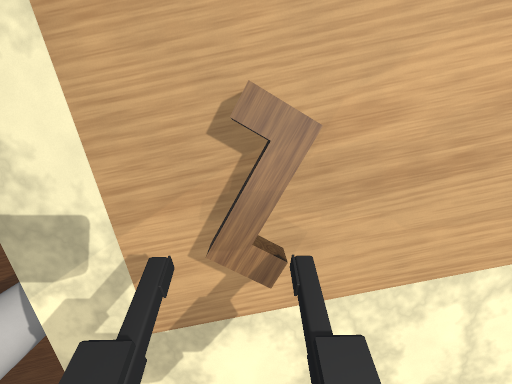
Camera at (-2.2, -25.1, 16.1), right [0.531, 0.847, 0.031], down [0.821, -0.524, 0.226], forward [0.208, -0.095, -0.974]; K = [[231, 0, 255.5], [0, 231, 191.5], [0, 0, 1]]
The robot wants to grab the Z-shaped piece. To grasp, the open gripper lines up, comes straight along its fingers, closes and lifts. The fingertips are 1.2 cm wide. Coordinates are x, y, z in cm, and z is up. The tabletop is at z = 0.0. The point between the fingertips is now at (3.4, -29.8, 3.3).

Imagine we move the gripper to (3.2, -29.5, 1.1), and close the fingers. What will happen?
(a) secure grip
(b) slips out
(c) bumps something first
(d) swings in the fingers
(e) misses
a

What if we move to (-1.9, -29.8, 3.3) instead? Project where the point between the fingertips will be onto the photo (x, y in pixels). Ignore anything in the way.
(179, 188)

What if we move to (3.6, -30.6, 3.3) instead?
(223, 270)
